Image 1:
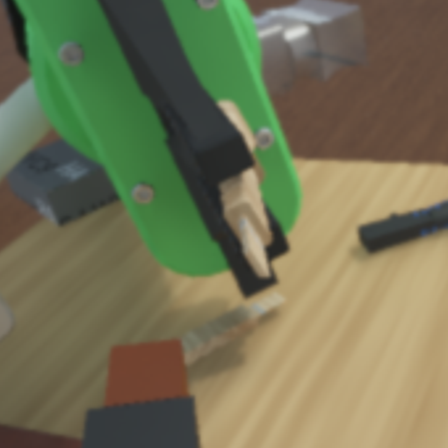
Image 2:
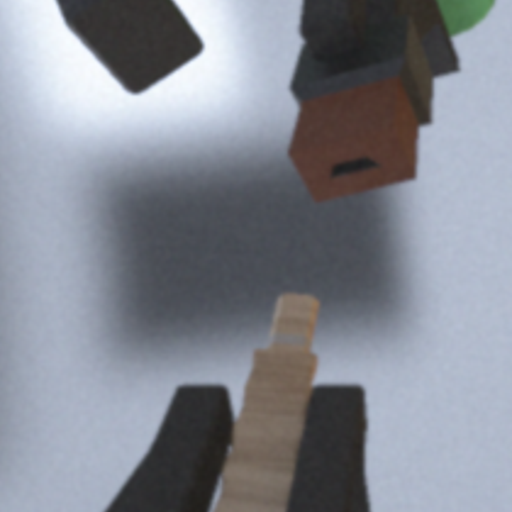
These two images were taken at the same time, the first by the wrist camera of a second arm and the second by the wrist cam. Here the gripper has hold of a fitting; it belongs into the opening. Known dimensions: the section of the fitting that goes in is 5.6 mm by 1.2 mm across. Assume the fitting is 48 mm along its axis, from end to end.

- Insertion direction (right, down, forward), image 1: [0.18, 0.48, -0.86]
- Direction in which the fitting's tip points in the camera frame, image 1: [0.20, 0.48, -0.85]
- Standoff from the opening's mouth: 6.1 mm
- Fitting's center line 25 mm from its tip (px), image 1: (239, 184)
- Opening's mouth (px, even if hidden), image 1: (153, 385)
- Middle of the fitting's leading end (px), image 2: (299, 297)
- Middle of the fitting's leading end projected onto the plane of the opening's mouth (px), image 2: (305, 264)
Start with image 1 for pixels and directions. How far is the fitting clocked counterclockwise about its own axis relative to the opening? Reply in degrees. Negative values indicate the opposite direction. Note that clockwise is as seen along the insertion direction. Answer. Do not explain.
-25
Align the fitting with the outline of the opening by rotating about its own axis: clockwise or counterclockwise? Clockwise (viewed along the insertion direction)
Counterclockwise
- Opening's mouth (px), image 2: (352, 166)
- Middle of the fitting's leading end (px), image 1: (256, 264)
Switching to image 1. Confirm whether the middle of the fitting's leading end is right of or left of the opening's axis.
Right
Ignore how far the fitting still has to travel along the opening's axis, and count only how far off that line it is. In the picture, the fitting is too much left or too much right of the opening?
Too much right
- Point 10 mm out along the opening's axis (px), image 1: (155, 340)
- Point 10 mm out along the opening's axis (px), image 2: (344, 221)
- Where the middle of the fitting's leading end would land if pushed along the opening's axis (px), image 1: (260, 288)
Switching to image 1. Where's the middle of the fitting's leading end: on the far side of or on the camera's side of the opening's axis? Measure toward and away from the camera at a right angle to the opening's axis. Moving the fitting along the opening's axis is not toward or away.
Camera's side
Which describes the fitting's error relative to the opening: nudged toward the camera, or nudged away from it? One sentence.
It's nudged toward the camera.
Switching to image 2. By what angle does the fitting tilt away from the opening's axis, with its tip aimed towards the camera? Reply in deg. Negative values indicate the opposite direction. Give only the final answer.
-1
